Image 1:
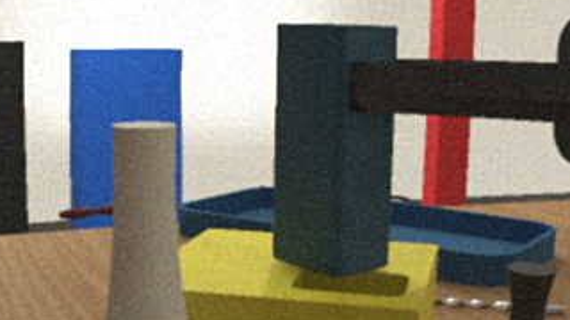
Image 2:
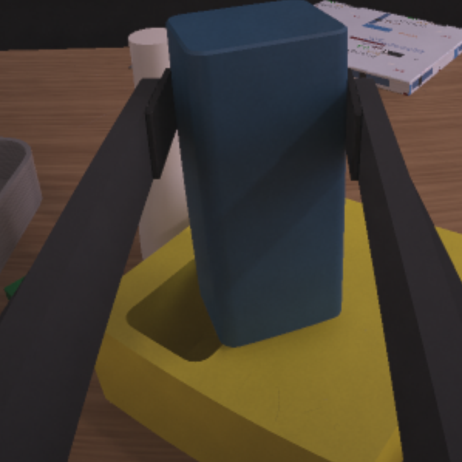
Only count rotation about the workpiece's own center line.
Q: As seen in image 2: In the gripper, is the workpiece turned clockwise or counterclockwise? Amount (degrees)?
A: Counterclockwise, 22°

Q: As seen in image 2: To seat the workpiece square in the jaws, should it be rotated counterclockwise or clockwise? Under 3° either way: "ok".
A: Clockwise

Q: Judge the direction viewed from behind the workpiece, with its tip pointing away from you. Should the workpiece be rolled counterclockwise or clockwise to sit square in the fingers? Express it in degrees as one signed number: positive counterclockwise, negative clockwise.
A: -22

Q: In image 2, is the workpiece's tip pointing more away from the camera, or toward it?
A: Away

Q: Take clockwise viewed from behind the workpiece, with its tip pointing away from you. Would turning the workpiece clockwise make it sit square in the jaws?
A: Yes
